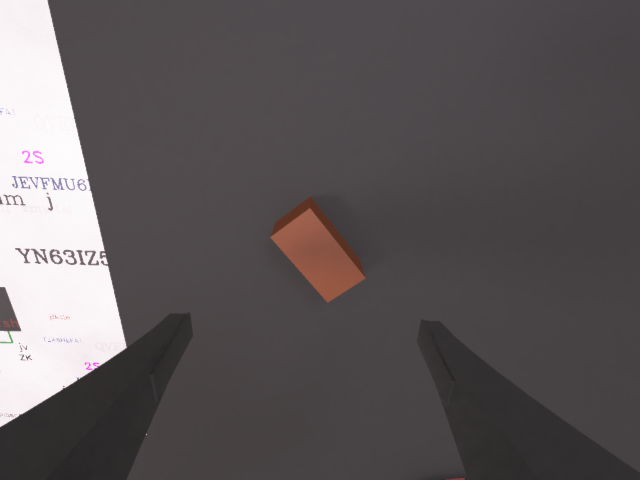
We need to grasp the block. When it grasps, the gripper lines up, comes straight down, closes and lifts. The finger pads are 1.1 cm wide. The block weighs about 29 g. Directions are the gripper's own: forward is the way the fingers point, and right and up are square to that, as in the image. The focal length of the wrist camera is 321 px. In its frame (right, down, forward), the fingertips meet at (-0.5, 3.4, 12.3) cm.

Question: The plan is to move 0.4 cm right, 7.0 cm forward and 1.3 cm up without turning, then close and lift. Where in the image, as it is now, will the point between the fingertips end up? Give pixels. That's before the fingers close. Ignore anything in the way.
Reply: (317, 231)

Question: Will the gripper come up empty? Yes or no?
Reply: No

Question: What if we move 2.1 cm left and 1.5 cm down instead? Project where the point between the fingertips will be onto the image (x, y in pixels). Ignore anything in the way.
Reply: (253, 356)

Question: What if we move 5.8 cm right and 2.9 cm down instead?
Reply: (441, 387)

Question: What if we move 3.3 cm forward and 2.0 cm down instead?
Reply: (306, 318)

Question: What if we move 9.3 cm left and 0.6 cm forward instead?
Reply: (69, 310)
